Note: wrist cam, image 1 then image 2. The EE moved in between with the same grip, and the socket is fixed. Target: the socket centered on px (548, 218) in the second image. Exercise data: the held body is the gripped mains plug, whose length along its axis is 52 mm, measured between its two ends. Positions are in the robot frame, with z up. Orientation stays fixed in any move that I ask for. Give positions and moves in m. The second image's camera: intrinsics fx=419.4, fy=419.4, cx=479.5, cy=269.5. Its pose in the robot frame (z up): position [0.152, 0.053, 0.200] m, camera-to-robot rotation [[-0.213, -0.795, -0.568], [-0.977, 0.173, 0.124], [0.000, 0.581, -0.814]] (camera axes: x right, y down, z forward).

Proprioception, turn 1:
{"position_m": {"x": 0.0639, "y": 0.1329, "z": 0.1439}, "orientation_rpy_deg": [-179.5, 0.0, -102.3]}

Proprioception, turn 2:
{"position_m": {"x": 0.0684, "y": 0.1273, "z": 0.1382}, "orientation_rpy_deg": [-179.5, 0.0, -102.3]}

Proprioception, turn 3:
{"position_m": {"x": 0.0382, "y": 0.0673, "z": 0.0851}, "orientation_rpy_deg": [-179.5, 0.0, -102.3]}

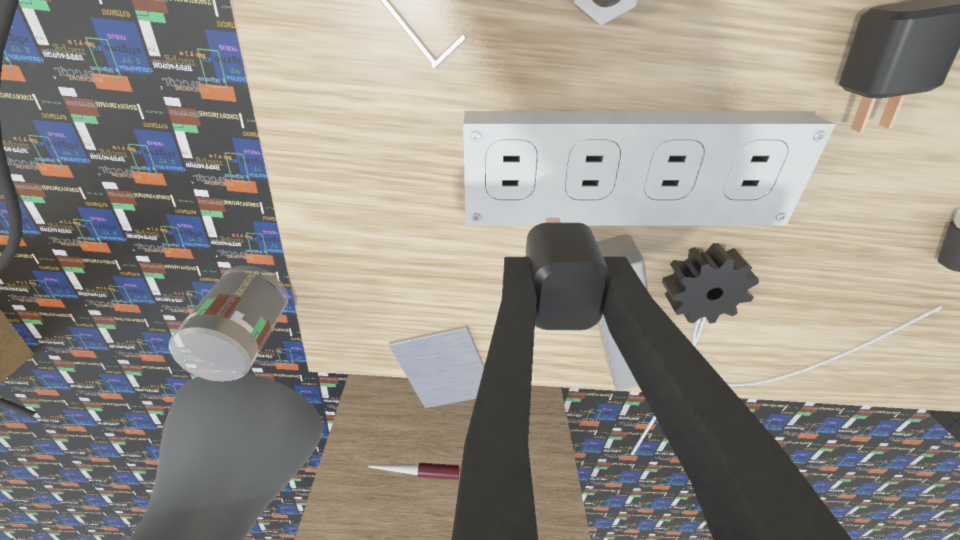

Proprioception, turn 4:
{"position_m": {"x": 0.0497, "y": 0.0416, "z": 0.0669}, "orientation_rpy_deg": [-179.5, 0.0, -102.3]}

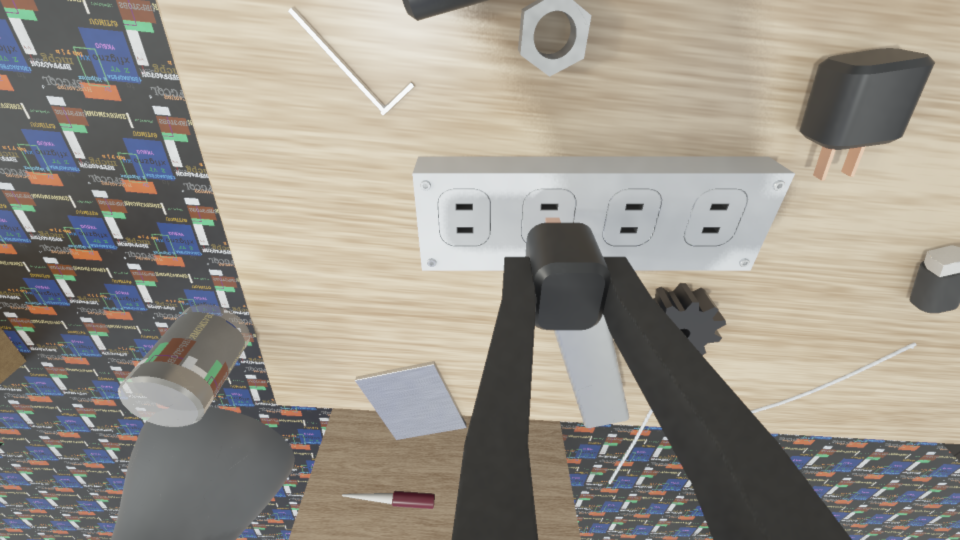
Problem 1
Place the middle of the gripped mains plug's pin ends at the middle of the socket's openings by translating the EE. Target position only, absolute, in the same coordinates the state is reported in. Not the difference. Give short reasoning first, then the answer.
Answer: Now at {"x": 0.0497, "y": 0.0416, "z": 0.0669}
Move by {"x": 0.0001, "y": -0.0002, "z": -0.0111}
x: 0.0497 + 0.0001 = 0.0498
y: 0.0416 - 0.0002 = 0.0414
z: 0.0669 - 0.0111 = 0.0558
Answer: {"x": 0.0498, "y": 0.0414, "z": 0.0558}
